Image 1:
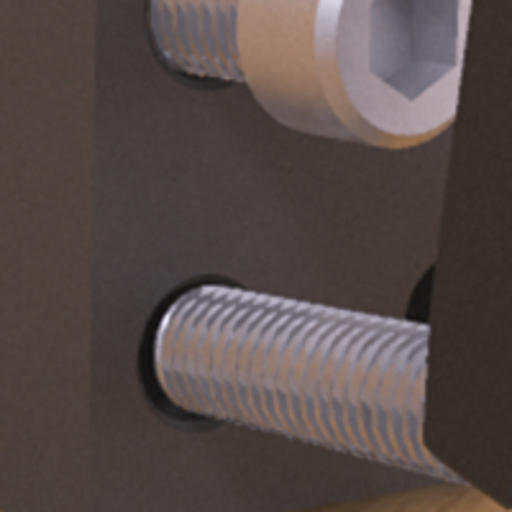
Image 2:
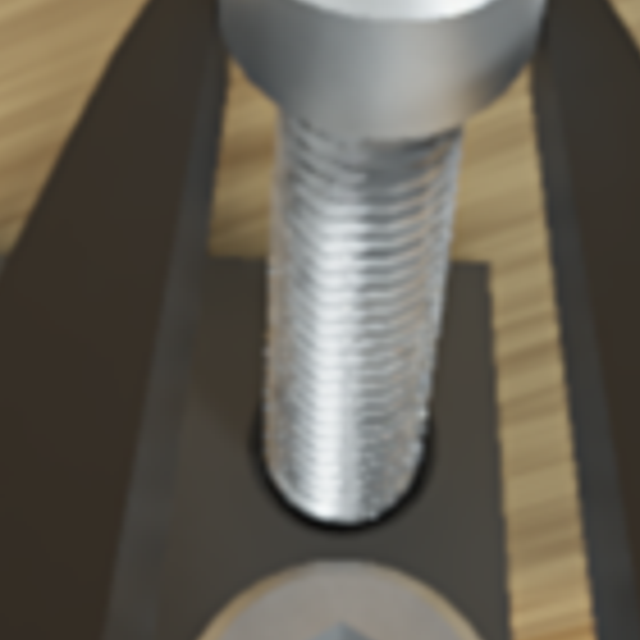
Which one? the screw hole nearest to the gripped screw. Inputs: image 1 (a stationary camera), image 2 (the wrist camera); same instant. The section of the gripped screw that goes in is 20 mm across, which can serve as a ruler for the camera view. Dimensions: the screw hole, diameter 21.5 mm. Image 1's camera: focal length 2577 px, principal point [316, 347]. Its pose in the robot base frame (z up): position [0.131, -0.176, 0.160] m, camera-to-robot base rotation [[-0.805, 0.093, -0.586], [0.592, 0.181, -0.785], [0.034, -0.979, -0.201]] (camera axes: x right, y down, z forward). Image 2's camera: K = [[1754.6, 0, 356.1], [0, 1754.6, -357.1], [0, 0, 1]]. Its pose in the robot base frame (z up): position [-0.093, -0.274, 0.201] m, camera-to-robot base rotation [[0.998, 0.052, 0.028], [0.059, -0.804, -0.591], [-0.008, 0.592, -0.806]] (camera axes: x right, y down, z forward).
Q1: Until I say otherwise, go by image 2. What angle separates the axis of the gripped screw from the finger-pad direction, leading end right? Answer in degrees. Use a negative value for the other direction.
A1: -3
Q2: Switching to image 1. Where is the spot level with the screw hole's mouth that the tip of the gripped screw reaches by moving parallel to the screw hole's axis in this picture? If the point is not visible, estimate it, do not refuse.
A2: [202, 348]
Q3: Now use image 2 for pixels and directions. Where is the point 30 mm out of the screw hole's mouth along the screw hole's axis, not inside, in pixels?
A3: [345, 306]
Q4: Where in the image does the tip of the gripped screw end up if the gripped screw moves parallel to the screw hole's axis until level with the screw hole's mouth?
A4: [343, 448]
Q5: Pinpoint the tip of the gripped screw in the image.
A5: [343, 446]
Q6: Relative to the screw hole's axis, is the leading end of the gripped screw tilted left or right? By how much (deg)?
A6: Left, 2°
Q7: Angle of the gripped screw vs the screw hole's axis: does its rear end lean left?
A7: No
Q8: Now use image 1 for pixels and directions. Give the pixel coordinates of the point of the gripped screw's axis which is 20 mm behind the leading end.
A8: [284, 367]
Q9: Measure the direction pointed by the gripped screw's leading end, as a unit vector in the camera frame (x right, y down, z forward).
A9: [-0.61, -0.13, 0.79]
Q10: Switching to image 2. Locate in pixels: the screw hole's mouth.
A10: [342, 442]
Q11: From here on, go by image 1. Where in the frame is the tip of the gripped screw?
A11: [205, 349]
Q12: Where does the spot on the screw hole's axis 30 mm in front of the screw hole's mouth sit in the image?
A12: [328, 391]
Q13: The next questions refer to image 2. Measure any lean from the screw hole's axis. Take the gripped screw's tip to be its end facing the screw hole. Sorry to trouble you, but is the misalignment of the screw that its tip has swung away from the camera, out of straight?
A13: Yes
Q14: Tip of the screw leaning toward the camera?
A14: No
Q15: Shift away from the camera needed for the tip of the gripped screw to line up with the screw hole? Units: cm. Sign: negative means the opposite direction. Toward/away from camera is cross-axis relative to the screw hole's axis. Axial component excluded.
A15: 0.09
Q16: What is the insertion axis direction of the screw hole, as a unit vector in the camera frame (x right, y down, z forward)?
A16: [-0.02, 0.81, 0.59]
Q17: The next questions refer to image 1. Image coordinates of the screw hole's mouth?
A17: [203, 353]
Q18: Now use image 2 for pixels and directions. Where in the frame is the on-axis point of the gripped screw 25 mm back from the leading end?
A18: [351, 344]
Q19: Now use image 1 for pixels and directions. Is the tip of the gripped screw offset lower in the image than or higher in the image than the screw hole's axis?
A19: Higher
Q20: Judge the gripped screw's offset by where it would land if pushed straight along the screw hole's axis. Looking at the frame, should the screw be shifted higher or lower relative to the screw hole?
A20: Lower
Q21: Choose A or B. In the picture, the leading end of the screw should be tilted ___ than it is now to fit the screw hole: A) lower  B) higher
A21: B
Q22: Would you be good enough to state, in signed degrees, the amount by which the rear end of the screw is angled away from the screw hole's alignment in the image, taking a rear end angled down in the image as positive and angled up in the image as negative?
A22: -2°
